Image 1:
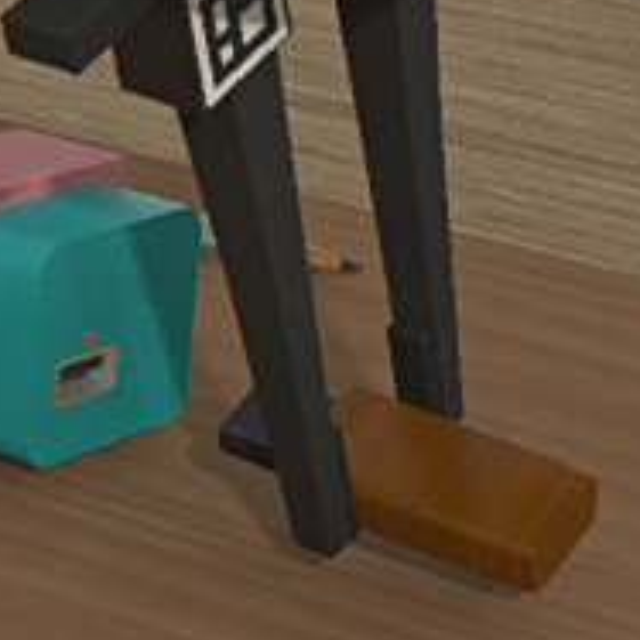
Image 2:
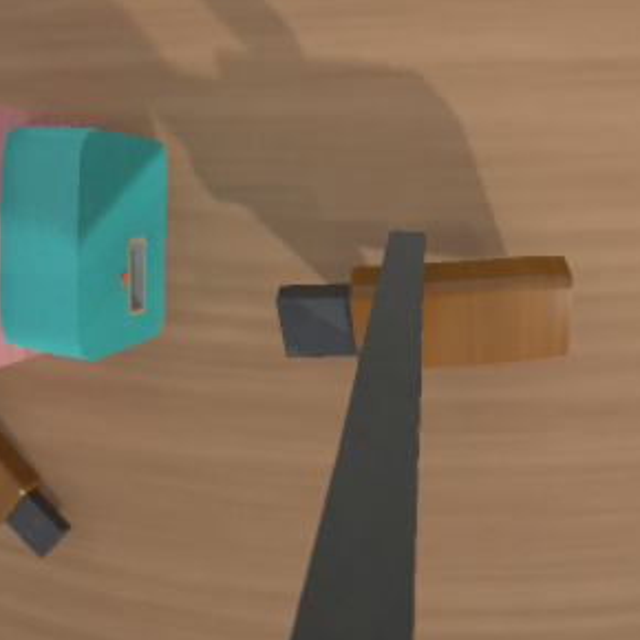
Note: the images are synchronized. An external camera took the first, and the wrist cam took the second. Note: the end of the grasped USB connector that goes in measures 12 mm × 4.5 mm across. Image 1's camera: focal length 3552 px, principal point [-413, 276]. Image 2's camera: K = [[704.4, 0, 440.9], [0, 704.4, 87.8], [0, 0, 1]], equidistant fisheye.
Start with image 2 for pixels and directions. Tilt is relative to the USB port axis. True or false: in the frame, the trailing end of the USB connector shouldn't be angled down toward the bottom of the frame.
False
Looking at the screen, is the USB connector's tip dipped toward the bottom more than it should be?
Yes
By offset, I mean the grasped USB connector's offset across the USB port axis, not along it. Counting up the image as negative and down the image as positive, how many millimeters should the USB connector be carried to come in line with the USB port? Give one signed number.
-5.6 mm
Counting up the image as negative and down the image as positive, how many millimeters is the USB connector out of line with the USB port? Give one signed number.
+5.6 mm
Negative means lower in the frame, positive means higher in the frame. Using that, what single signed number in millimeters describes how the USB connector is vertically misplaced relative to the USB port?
-5.6 mm
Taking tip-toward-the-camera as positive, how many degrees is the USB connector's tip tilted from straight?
5 degrees
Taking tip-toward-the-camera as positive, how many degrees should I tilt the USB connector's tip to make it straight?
-5 degrees
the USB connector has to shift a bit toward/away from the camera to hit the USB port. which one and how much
away, 3.0 mm
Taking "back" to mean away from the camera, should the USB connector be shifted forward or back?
back
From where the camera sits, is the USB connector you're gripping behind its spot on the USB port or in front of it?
In front
